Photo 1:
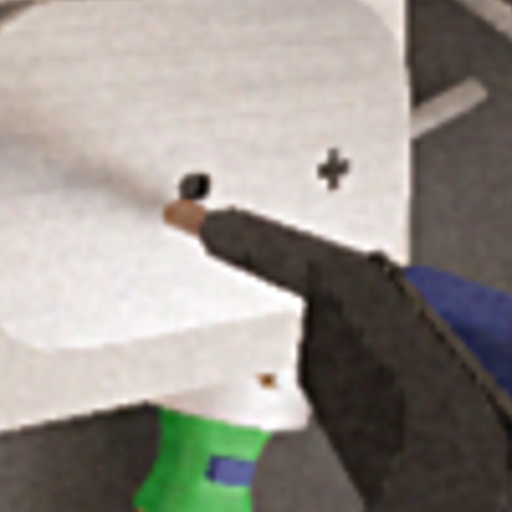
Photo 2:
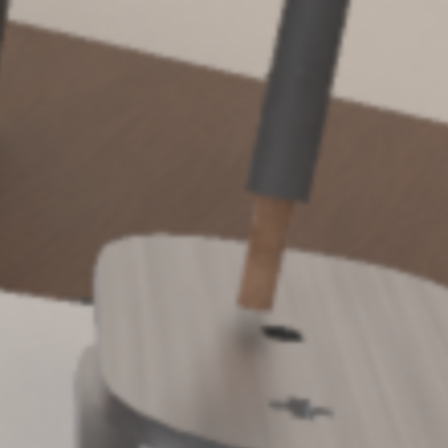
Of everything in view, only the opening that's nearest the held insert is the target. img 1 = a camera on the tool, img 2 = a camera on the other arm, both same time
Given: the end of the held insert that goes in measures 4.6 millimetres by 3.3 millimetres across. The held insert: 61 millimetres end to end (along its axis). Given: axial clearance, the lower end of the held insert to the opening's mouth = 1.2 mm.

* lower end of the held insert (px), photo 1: (179, 214)
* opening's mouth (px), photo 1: (195, 186)
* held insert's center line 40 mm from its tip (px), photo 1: (419, 311)
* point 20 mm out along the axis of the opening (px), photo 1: (320, 221)
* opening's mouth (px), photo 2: (282, 333)
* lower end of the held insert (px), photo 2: (253, 307)
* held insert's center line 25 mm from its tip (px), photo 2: (307, 46)
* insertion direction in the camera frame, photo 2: [-0.23, 0.96, 0.18]
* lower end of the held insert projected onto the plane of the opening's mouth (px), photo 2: (251, 319)
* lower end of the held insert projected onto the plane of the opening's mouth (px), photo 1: (173, 212)

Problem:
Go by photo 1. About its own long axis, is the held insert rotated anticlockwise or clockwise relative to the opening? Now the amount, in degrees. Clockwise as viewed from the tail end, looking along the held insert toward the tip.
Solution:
Hard to tell from this view: probably between 7° clockwise and 31° anticlockwise. A closer look or another angle would help.

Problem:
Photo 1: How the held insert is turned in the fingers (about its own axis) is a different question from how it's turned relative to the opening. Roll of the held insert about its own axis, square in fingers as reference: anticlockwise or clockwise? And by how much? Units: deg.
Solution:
Unclear from this view: somewhere between 23° clockwise and 15° anticlockwise. I'd look again from closer, or from another side.

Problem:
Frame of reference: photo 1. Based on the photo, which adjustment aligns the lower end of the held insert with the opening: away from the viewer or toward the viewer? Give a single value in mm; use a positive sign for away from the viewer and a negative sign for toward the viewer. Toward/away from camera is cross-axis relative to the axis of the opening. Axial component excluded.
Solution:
+2.1

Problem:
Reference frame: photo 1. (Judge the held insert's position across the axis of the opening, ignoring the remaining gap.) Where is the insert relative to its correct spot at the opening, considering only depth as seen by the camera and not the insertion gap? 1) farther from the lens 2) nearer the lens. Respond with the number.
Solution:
2

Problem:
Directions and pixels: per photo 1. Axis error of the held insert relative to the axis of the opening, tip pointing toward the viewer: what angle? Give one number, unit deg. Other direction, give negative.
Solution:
-9

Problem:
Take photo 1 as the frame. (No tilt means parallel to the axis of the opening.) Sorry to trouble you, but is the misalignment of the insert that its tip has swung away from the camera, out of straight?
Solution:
Yes
